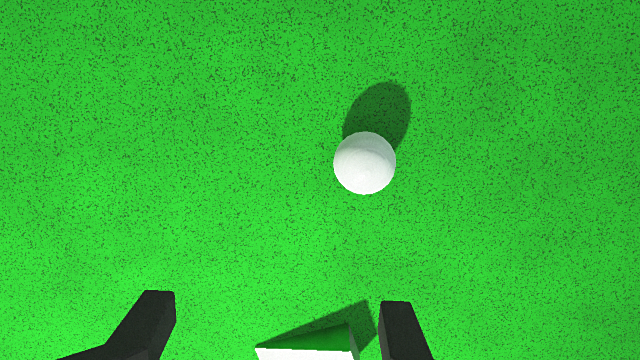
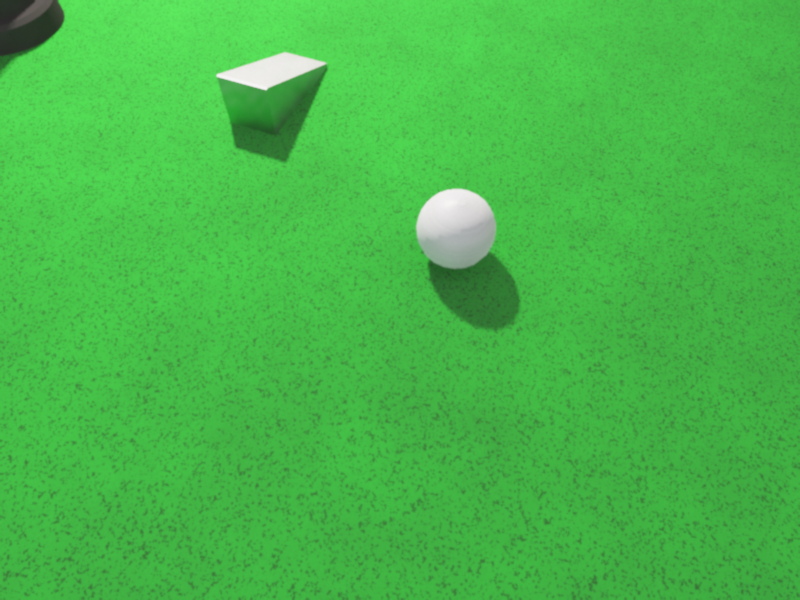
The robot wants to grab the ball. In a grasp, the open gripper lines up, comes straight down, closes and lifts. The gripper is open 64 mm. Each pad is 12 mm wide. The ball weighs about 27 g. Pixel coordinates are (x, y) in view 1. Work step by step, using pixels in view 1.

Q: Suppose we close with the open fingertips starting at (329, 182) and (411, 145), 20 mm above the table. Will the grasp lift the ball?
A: Way in: clear.
The fingers overlap it by 25 mm from their tips.
Width at the pads: 43 mm
Once gripped, the pads press on it head-on.
Weight: about 27 g
Center of mass: (364, 162), 3 mm horizontally from the middle of where it's gripped
The pads can hold that.
Answer: Yes
